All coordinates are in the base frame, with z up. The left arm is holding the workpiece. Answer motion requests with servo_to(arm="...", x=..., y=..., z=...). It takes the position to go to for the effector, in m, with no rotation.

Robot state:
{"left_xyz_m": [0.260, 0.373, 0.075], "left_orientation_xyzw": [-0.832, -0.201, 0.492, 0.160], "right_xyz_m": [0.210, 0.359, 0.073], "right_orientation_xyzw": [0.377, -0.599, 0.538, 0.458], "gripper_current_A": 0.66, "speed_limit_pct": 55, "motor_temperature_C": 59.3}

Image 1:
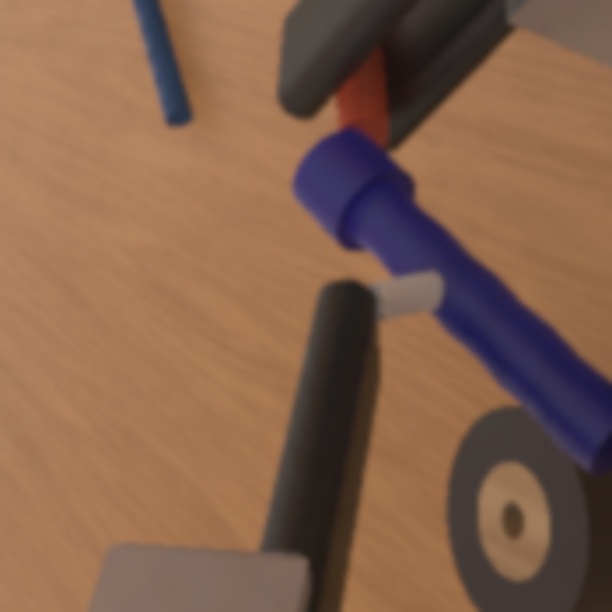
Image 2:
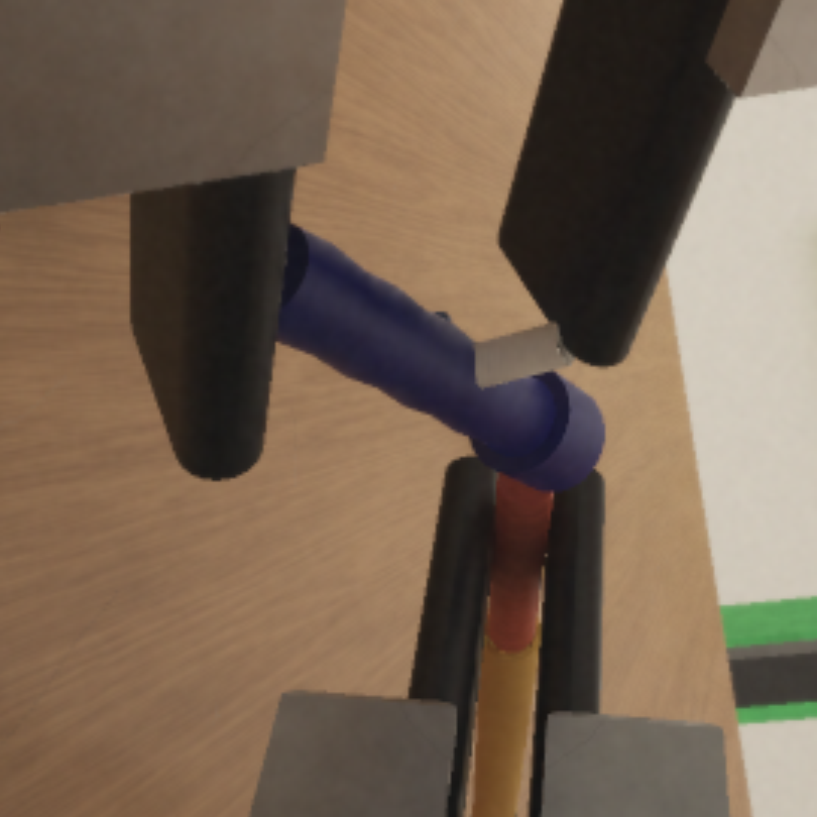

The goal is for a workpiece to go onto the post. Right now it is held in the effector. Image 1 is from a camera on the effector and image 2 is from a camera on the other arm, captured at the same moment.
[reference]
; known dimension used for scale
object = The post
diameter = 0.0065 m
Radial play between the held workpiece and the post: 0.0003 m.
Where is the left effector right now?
[0.260, 0.373, 0.075]

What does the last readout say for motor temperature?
59.3 C
